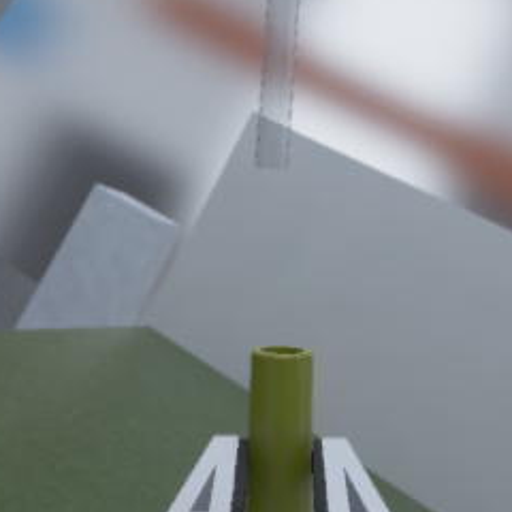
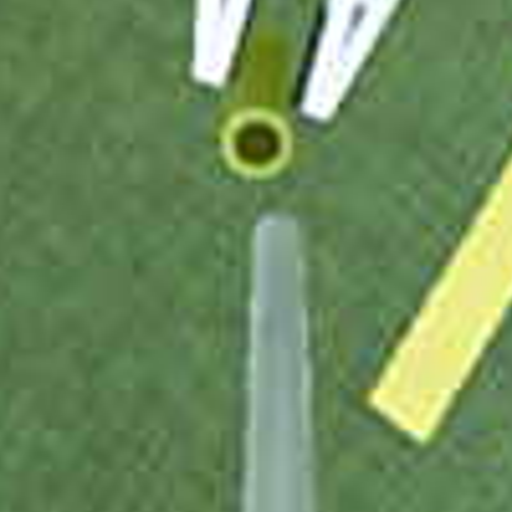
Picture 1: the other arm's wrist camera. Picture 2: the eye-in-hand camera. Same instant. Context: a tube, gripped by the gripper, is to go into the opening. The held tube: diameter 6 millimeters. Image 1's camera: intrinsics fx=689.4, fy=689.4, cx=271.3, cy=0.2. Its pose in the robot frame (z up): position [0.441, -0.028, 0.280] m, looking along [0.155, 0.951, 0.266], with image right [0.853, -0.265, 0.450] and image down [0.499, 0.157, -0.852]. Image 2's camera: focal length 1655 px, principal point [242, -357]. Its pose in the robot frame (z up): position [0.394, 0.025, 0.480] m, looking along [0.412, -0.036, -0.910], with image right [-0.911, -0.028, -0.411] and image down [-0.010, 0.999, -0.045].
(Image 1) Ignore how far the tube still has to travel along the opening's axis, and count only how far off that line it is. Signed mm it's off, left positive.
2.6 mm

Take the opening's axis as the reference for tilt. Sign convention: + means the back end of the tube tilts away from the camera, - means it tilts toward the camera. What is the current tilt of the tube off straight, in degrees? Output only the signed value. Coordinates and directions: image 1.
-7

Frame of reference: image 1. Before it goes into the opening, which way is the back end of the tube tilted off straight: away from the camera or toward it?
The back end is tilted 7° toward the camera.
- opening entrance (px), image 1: [282, 350]
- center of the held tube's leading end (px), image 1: [271, 168]
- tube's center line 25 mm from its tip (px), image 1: [281, 27]
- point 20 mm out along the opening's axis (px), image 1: [284, 221]
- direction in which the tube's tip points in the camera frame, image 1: [-0.07, 0.98, -0.20]
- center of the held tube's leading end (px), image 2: [278, 237]
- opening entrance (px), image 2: [257, 143]
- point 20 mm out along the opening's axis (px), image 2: [256, 206]
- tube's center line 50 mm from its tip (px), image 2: [279, 417]
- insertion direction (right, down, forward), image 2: [0.01, -0.11, 0.99]
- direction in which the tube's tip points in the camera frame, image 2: [0.02, 0.02, 1.00]
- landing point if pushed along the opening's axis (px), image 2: [276, 142]
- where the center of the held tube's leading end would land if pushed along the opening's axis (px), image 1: [266, 350]
